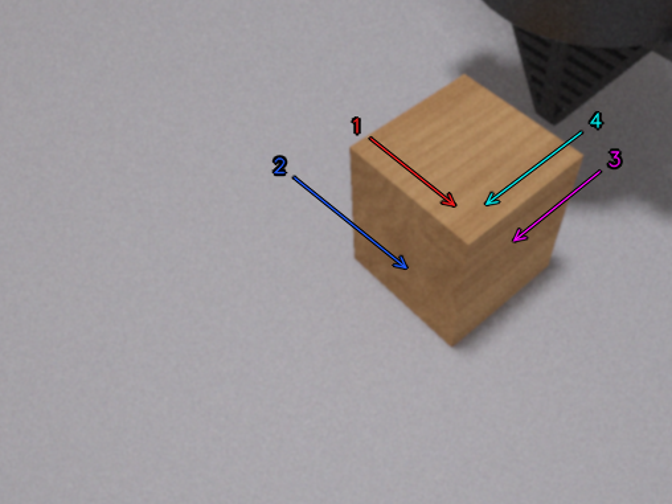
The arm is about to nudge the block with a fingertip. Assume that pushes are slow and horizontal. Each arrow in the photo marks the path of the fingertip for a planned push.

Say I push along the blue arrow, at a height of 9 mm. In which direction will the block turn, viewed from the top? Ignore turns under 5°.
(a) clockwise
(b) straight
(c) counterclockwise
c
